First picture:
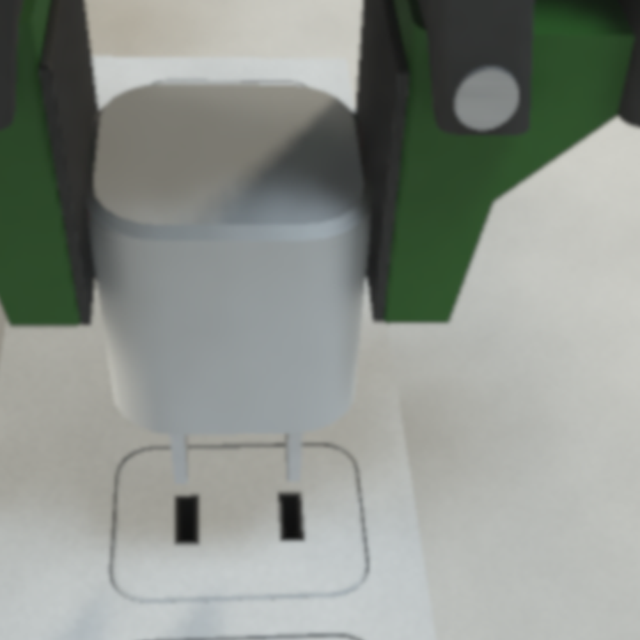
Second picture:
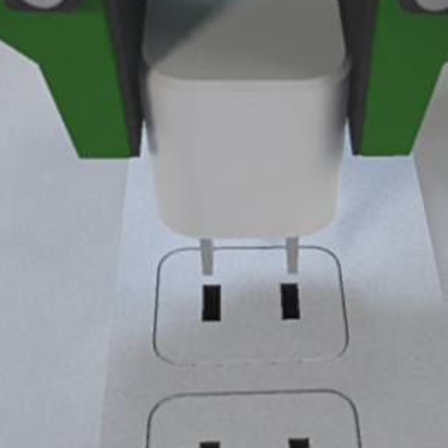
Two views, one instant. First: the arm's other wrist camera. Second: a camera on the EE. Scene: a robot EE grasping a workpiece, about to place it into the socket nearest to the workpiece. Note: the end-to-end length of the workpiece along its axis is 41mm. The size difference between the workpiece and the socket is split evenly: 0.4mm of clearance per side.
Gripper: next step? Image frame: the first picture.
It's lined up and straight, so slide it straight in.
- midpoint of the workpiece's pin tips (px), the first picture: (237, 463)
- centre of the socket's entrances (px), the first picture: (239, 517)
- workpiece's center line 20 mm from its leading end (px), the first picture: (233, 331)
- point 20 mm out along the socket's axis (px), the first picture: (235, 400)
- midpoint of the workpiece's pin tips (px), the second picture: (250, 260)
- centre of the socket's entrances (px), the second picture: (250, 301)
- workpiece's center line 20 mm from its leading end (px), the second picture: (247, 161)
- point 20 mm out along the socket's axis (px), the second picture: (249, 213)
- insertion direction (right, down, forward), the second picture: [-0.06, 0.62, 0.78]
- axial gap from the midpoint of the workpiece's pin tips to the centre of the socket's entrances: 9.9 mm
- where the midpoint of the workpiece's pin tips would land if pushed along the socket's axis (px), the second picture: (250, 301)
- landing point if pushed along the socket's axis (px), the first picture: (239, 518)
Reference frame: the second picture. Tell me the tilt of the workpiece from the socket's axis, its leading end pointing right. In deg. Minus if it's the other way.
0
